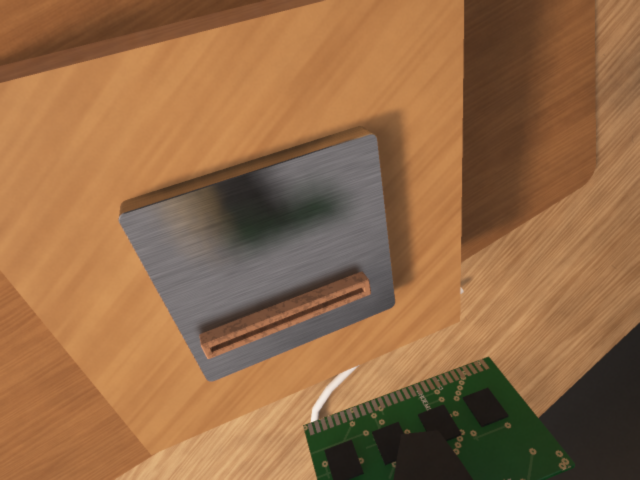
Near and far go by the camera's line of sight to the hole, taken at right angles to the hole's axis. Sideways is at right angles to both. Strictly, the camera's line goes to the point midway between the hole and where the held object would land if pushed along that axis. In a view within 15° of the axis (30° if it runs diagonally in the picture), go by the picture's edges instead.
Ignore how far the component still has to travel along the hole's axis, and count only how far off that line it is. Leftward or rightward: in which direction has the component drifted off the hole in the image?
Rightward
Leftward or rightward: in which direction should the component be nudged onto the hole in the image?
Leftward
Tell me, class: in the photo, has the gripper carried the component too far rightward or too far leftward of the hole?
It has carried it too far rightward.
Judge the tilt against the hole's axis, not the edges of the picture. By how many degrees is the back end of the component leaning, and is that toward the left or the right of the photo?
4°, toward the left.
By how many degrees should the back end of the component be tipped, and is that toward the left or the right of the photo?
4°, toward the right.
